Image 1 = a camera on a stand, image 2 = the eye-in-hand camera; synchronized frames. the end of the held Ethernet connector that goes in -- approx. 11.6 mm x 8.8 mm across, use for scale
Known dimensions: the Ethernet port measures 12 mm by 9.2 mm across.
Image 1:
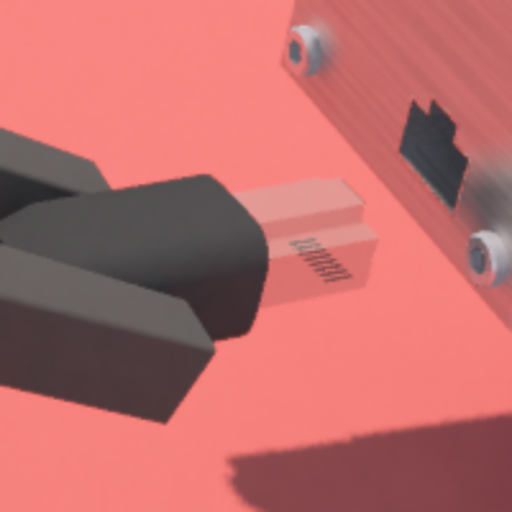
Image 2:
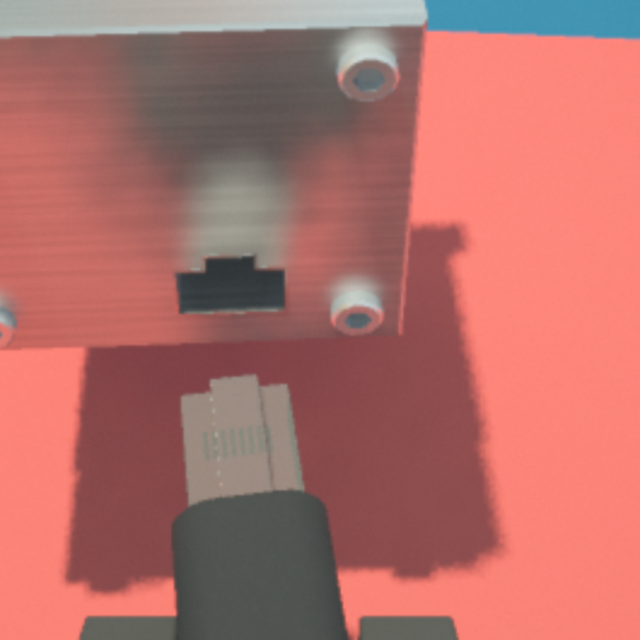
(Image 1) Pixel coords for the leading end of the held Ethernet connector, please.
(344, 231)
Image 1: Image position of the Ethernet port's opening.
(433, 155)
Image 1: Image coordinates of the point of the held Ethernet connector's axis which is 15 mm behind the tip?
(226, 254)
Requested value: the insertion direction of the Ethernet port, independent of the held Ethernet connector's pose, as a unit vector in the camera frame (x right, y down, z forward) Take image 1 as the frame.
[0.94, -0.09, 0.33]
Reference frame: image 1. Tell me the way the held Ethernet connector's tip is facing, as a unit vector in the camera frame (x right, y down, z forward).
[0.91, -0.14, 0.40]
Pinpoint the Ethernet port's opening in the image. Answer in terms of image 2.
(231, 291)
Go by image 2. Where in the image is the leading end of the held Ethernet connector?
(235, 406)
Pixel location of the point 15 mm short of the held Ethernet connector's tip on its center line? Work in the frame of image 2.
(249, 532)
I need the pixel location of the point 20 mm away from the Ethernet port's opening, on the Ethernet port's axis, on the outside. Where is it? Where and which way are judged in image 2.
(232, 448)
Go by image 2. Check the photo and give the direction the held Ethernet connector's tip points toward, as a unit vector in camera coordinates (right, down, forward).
[-0.14, -0.62, 0.78]
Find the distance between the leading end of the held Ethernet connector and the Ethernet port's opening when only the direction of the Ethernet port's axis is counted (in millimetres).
9
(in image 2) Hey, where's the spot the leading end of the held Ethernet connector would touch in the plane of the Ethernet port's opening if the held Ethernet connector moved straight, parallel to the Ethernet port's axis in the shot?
(234, 342)
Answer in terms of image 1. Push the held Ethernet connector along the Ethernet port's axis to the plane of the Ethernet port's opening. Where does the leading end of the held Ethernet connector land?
(414, 223)
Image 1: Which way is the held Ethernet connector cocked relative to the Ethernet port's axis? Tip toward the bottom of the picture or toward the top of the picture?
Up
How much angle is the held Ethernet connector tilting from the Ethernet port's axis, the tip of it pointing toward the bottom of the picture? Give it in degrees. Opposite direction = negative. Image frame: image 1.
-3
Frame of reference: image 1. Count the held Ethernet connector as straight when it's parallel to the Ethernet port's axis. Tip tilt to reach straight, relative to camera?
4° toward the camera.
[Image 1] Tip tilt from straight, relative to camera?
4° away from the camera.
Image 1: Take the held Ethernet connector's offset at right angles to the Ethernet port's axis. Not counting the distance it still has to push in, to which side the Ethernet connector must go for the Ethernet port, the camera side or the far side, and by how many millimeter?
To the camera side, 5 mm.
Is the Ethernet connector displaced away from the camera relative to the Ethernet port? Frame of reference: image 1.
Yes
